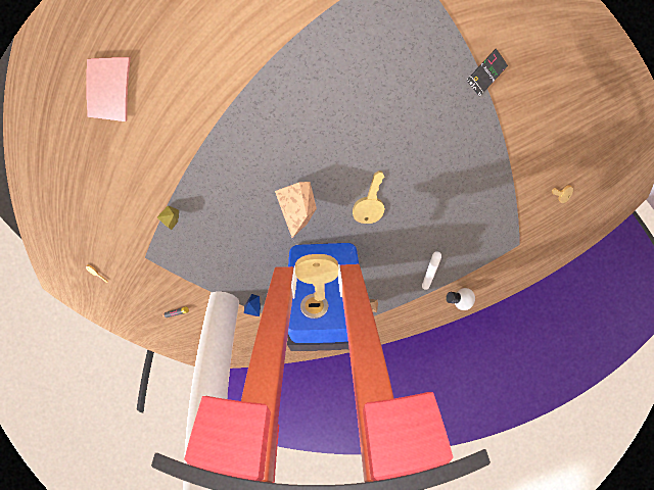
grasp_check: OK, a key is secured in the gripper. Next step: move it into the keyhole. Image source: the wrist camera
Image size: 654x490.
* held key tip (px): [319, 299]
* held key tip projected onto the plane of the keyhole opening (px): [319, 303]
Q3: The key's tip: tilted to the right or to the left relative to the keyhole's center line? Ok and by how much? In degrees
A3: 0 degrees
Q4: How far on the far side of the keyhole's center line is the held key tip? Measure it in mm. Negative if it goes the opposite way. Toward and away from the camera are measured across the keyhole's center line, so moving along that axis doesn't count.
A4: 1.1
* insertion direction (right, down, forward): [0.03, 0.67, 0.75]
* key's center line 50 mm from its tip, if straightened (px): [315, 257]
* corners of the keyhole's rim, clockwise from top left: [308, 303], [320, 303], [320, 306], [308, 307]
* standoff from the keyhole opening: 6.9 mm
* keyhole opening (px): [314, 305]
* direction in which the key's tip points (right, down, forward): [0.03, 0.67, 0.75]
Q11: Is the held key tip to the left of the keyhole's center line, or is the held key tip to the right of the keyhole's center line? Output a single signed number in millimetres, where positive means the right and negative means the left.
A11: 4.1
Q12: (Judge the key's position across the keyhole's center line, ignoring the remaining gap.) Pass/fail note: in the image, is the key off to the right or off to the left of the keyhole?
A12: Off to the right
